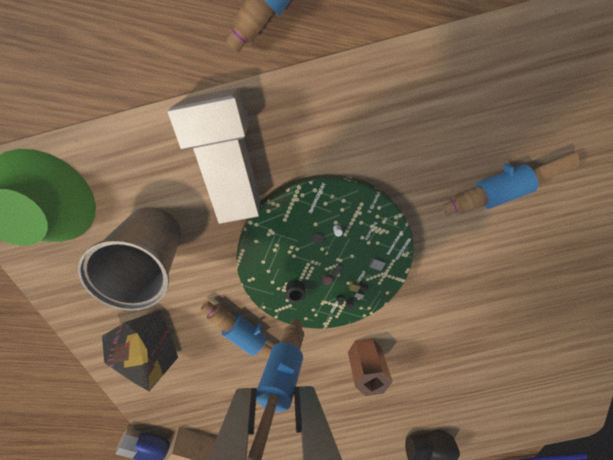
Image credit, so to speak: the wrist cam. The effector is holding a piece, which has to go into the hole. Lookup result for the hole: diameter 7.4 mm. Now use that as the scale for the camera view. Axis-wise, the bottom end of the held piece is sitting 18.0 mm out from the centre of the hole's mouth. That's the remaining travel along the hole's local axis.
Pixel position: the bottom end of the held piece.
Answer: (297, 323)
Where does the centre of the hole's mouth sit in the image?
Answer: (295, 295)
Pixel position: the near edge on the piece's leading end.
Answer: (296, 318)
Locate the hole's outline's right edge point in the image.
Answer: (302, 295)
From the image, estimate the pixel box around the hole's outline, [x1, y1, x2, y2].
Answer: [289, 290, 302, 300]
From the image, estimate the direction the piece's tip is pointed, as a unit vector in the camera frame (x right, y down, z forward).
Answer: [0.20, -0.47, 0.86]
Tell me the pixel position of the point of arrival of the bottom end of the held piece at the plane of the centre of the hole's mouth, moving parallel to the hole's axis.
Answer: (295, 300)
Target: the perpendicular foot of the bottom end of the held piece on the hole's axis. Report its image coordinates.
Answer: (297, 318)
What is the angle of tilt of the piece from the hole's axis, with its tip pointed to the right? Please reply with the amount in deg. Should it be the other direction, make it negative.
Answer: 15
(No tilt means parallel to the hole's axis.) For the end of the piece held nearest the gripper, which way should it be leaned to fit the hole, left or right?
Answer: right
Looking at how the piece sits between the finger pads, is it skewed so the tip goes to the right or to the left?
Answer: Right
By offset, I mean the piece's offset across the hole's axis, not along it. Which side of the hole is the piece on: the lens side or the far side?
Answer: the far side
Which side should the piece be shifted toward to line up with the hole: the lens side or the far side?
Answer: the lens side
